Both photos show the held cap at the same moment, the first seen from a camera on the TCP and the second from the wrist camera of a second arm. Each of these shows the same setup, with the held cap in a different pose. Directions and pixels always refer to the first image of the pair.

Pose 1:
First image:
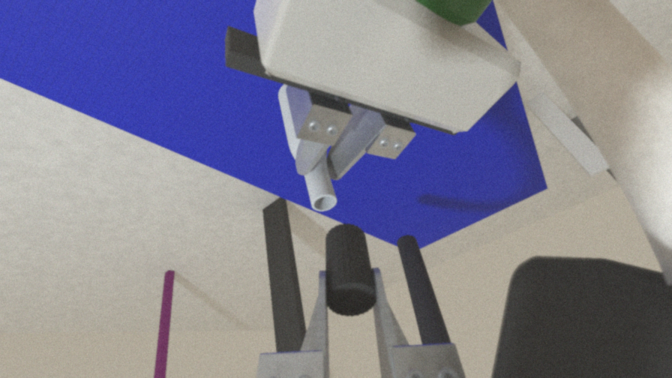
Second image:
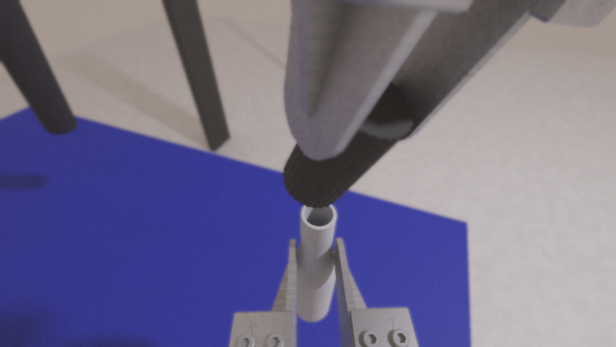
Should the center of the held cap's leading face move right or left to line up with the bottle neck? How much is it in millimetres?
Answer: Left, 4.7 mm
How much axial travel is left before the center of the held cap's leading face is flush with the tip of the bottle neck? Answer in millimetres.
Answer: 23.2 mm

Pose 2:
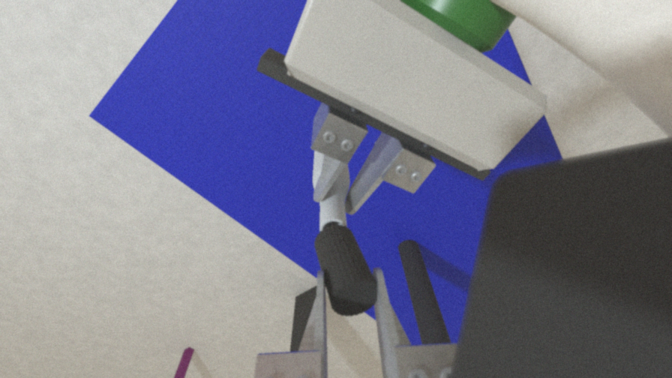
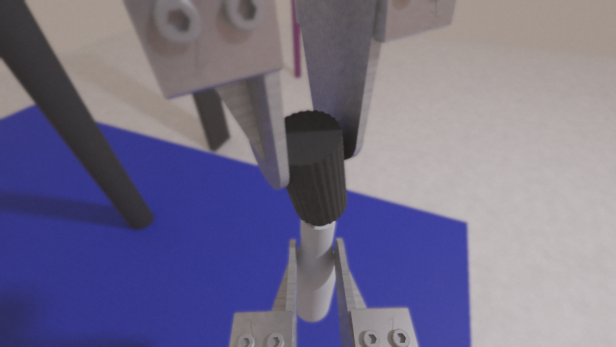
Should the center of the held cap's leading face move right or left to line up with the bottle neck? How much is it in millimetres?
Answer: Left, 0.1 mm
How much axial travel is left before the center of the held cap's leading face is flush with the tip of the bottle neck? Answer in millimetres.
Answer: 8.0 mm

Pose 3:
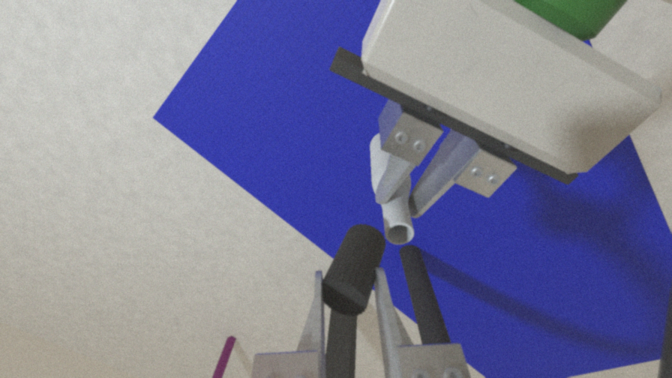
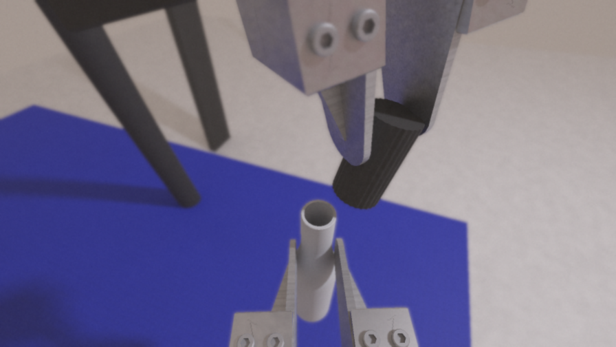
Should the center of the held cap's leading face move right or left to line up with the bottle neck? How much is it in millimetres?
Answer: Right, 14.7 mm
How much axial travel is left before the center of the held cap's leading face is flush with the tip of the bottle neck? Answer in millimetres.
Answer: 4.6 mm

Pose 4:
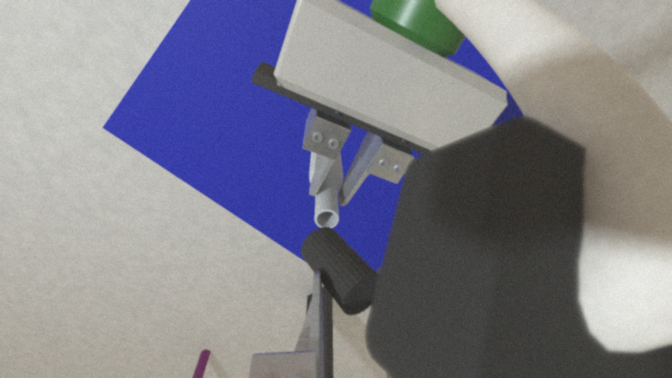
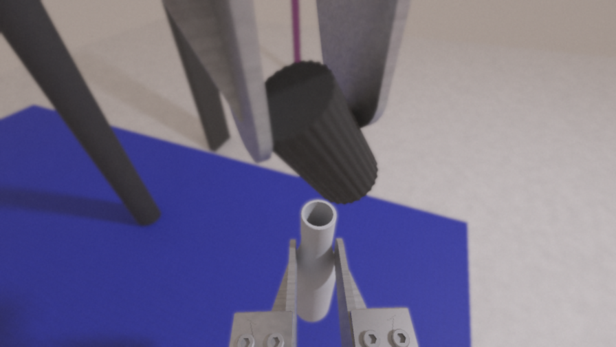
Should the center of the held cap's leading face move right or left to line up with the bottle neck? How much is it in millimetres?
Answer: Right, 3.5 mm
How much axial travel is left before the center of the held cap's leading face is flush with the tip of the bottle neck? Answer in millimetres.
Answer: 26.3 mm

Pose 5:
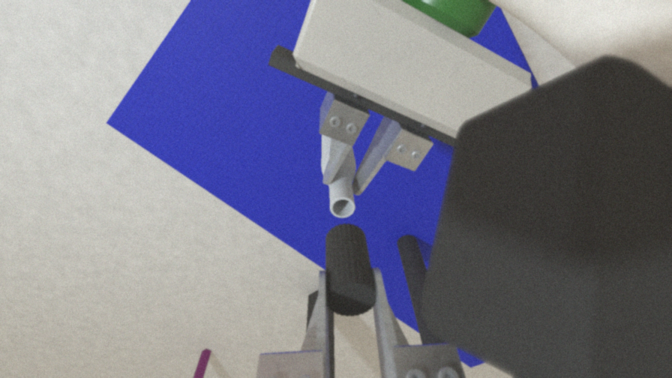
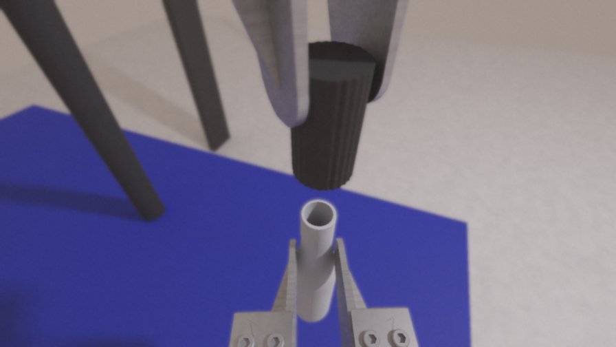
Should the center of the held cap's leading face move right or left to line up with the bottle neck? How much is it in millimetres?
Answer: 0.0 mm
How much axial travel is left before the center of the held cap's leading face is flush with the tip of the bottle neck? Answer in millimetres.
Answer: 23.9 mm
